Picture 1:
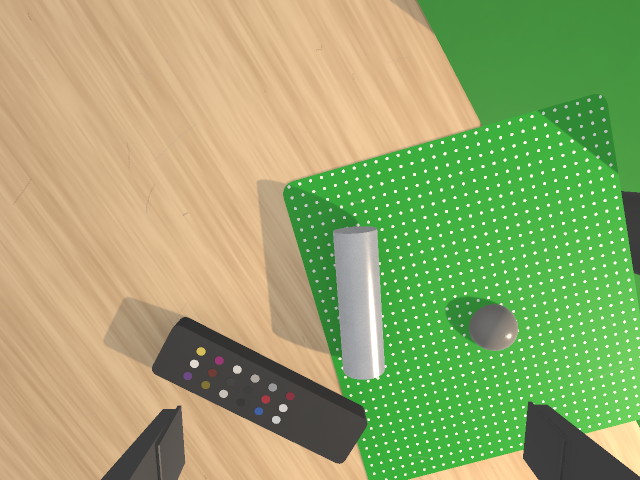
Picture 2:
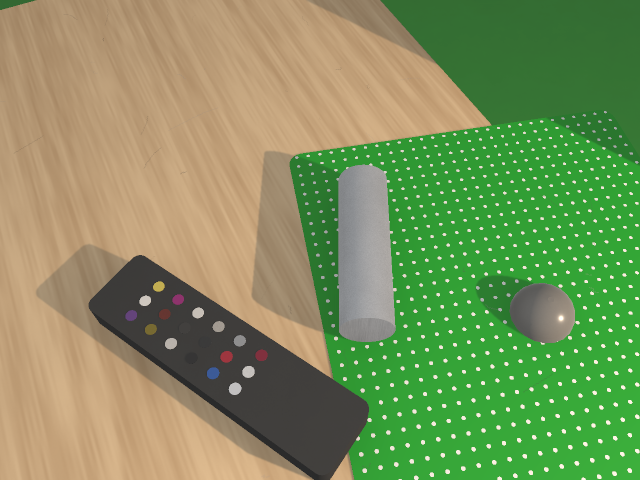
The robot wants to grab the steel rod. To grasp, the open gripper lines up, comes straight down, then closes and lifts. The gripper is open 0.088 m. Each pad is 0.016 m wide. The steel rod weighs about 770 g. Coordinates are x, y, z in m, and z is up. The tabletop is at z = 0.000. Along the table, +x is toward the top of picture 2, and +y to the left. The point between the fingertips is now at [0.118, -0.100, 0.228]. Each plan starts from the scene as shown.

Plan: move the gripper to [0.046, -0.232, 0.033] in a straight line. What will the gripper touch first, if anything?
Nothing

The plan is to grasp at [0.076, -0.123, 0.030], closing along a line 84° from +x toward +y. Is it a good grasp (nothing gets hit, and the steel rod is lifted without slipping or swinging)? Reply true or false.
false

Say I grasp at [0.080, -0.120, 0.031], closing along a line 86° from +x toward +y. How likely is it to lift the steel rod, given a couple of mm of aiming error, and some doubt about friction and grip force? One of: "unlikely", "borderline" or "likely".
unlikely

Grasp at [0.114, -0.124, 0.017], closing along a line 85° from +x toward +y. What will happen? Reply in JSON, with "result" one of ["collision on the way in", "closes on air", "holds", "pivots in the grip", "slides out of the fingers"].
{"result": "pivots in the grip"}

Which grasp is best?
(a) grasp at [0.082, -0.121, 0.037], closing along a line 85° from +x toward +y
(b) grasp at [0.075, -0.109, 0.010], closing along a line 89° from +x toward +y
(b)

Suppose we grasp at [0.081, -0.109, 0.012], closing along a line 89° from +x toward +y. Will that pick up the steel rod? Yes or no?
Yes

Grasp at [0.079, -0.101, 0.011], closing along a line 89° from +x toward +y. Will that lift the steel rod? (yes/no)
yes
